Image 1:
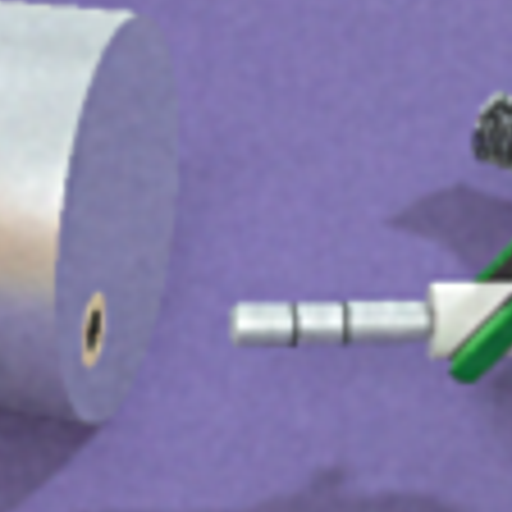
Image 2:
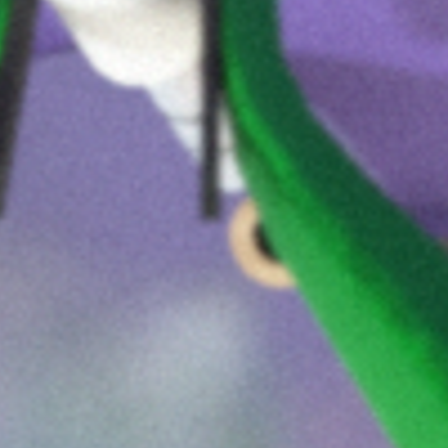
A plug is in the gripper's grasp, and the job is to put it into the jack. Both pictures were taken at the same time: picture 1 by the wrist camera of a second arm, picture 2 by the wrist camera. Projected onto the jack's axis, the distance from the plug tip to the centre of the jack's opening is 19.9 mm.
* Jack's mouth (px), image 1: (93, 330)
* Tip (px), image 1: (230, 326)
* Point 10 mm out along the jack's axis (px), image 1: (156, 339)
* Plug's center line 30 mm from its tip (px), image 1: (431, 322)
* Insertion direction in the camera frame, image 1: [-0.95, -0.17, 0.26]
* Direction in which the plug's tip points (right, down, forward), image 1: [-1.00, 0.02, 0.05]
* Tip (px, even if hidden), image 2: (237, 163)
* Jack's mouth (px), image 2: (283, 235)
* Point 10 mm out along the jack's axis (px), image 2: (288, 200)
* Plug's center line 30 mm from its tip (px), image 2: (148, 21)
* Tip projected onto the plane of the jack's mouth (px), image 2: (232, 237)
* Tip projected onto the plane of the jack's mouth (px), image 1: (104, 308)
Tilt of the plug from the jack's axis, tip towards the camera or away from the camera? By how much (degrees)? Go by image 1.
Towards, 13°
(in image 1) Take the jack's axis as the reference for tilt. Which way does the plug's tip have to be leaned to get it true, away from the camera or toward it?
Away
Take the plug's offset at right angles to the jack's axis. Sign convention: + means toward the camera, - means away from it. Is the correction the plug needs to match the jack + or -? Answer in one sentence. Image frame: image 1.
The correction is +.
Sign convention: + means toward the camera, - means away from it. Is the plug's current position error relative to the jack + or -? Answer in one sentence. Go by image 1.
The error is -.
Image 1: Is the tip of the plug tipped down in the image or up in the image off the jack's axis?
Down
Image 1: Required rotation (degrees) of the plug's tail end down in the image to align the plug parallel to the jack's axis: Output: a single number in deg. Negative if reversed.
10
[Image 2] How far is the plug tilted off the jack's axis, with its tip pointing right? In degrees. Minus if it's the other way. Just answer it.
16
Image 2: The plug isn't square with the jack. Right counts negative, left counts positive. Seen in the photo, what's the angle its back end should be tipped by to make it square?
-16°
